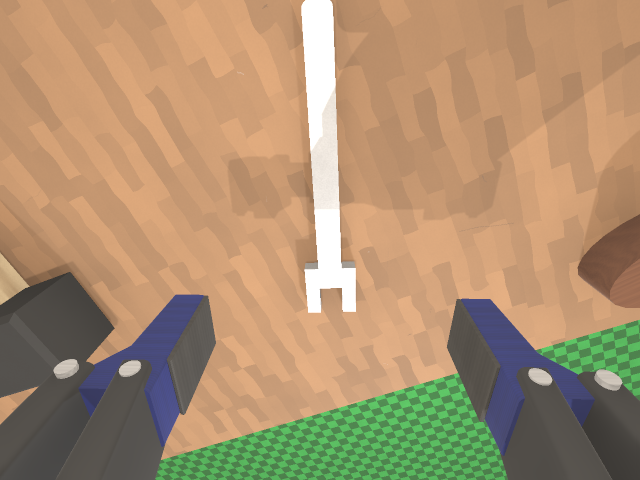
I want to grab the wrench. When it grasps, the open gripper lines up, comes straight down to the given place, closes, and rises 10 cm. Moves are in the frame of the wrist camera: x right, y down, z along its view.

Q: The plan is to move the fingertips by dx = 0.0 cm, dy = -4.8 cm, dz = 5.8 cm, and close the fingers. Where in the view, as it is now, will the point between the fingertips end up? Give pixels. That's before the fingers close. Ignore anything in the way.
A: (326, 200)

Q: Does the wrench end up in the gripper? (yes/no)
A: no

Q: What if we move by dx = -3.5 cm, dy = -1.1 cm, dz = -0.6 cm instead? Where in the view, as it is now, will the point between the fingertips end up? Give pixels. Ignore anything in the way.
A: (222, 291)

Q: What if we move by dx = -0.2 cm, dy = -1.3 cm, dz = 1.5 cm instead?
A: (323, 277)
